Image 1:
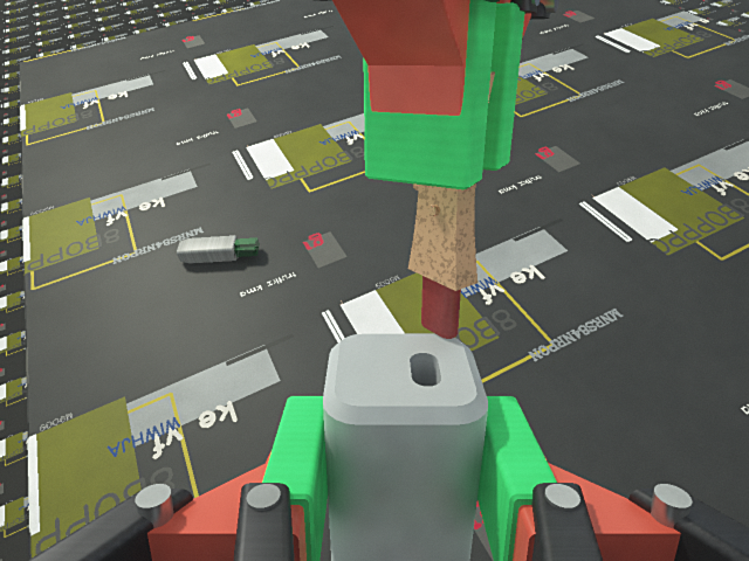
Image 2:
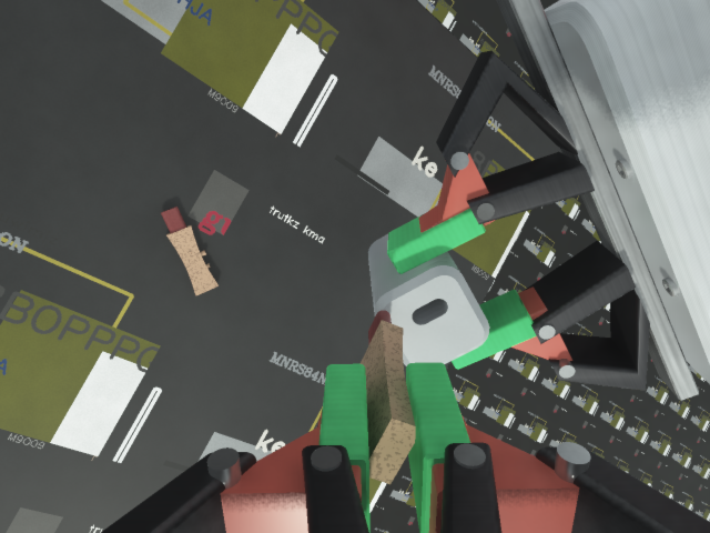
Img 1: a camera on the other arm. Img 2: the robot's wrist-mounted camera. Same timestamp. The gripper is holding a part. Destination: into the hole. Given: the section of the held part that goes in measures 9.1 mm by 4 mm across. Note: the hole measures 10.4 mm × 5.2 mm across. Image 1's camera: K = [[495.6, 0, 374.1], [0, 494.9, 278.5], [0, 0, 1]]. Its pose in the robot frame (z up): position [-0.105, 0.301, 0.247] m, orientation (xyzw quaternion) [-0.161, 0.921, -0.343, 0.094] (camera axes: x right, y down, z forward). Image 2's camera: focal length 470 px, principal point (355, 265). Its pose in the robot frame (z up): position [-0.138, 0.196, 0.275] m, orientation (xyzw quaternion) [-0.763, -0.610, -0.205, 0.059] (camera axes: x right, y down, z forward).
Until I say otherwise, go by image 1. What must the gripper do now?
Roll the part 36° clockwise, as seen from its back end. Move the part 2.2 mm to the left and 14.0 mm toward the viewer. Then push it straight in.
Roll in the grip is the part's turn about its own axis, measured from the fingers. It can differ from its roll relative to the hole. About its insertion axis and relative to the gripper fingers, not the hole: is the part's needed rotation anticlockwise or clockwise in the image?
anticlockwise
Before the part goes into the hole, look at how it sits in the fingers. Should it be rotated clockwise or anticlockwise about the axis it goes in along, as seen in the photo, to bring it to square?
It should be rotated anticlockwise.
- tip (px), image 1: (439, 329)
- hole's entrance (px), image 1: (425, 368)
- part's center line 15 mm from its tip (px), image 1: (442, 261)
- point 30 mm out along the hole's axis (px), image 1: (433, 207)
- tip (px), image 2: (379, 323)
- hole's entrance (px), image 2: (429, 312)
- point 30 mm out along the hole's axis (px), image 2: (452, 372)
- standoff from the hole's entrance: 0.2 mm
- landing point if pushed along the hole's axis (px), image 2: (379, 323)
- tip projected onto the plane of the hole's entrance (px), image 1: (439, 330)
